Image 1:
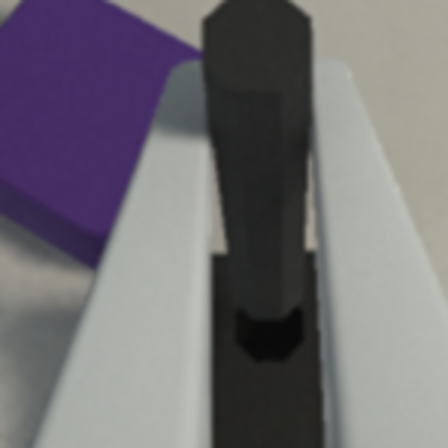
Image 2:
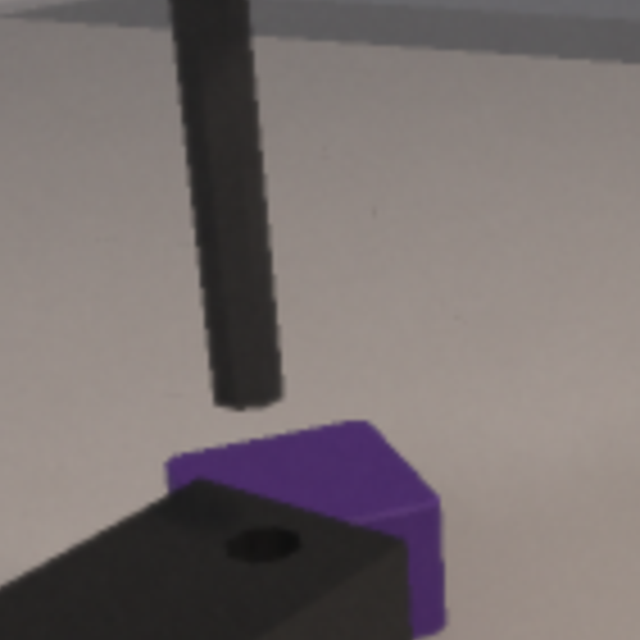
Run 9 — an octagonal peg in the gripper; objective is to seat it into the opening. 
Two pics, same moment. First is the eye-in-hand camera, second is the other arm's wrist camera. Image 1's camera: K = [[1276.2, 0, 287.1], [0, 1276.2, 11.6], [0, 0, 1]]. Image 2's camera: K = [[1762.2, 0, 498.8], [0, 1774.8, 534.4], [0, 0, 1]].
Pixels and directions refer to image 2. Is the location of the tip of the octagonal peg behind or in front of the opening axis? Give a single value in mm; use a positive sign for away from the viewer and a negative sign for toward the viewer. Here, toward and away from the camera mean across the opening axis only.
0.0
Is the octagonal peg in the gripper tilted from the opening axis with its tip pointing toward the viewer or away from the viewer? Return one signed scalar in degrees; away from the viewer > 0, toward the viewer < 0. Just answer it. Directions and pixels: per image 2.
0
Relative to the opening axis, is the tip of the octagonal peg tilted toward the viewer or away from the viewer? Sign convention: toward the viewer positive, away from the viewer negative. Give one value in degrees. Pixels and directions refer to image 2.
0
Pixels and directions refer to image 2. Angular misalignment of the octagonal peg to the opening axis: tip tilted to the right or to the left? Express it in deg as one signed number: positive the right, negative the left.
0
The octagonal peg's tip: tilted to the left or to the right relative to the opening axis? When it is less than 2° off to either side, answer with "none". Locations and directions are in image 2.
none
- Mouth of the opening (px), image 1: [269, 327]
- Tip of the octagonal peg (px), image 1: [267, 284]
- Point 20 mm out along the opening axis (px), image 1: [268, 291]
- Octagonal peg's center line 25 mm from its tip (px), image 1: [265, 227]
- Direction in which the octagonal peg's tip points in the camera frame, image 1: [0.00, 0.47, 0.88]
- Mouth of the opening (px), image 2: [263, 544]
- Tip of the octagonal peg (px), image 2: [248, 395]
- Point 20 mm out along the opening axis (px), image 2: [250, 420]
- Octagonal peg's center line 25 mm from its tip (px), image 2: [231, 224]
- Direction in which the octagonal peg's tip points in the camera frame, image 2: [0.03, 0.89, 0.46]
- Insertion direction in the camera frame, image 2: [0.03, 0.89, 0.46]
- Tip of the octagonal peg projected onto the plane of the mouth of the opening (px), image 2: [263, 544]
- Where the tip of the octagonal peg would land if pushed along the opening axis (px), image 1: [269, 327]
